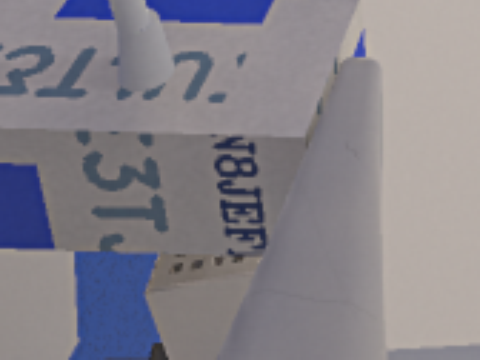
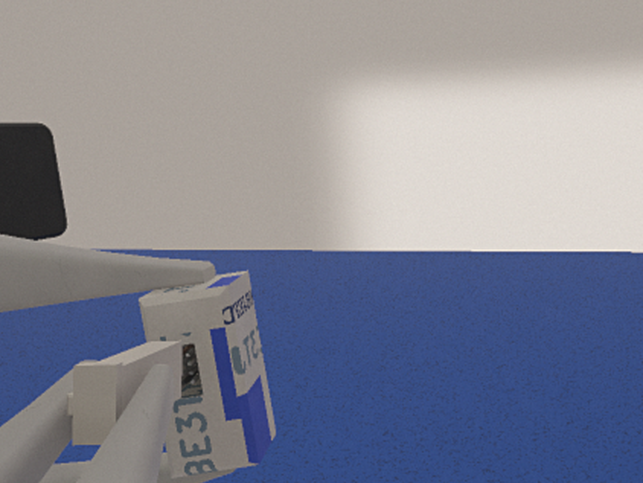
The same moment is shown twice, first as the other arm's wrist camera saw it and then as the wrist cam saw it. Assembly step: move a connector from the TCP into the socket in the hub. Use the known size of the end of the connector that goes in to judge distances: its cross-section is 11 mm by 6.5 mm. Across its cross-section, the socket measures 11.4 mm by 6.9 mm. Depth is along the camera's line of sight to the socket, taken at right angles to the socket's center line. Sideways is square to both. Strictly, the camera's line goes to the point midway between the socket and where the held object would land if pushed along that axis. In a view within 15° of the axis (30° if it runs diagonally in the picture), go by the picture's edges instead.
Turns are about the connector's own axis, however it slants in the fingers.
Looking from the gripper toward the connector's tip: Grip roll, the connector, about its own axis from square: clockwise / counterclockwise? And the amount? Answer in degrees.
5.5 deg counterclockwise
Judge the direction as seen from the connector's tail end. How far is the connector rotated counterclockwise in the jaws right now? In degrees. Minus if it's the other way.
5.5
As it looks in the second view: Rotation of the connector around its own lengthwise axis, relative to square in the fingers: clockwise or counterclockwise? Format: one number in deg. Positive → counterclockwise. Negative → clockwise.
5.5
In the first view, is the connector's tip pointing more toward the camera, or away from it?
toward
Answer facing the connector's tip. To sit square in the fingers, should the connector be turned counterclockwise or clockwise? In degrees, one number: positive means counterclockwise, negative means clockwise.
5.5
